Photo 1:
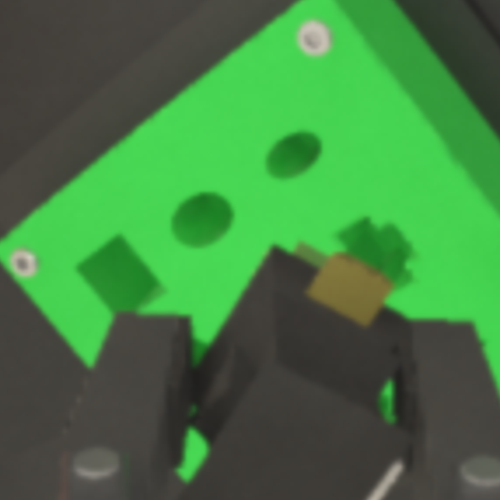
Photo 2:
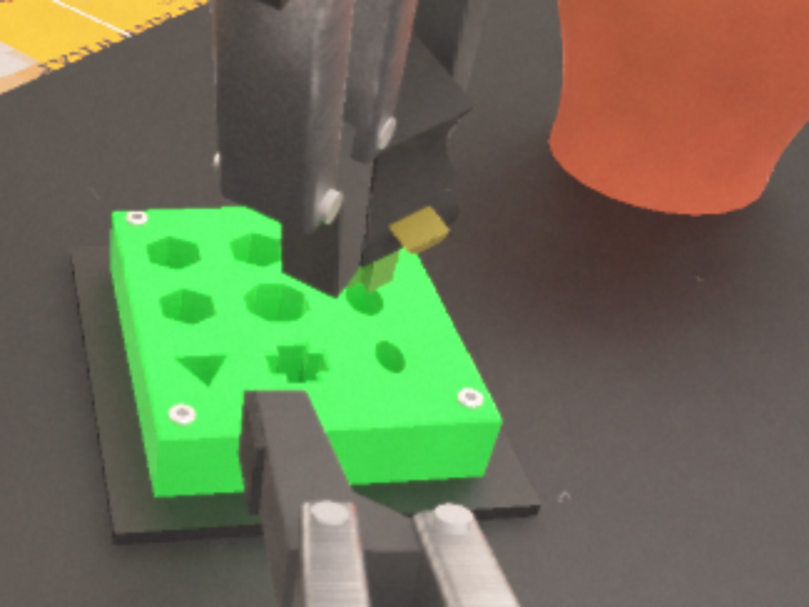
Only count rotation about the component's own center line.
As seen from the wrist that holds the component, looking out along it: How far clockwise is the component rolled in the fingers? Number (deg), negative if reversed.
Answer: 29
